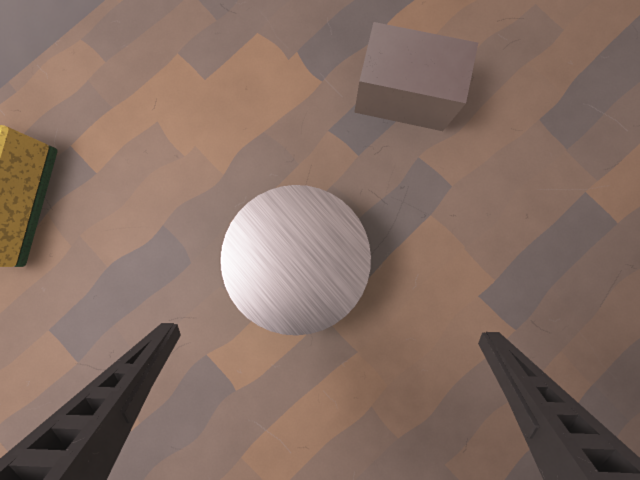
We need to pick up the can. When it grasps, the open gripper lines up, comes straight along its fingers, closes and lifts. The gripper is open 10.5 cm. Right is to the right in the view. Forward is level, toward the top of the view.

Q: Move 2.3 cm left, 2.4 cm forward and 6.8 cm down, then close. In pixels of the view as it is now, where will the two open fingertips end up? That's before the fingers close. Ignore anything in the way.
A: (197, 265) and (379, 269)

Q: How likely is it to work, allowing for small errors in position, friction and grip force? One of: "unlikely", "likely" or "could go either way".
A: likely
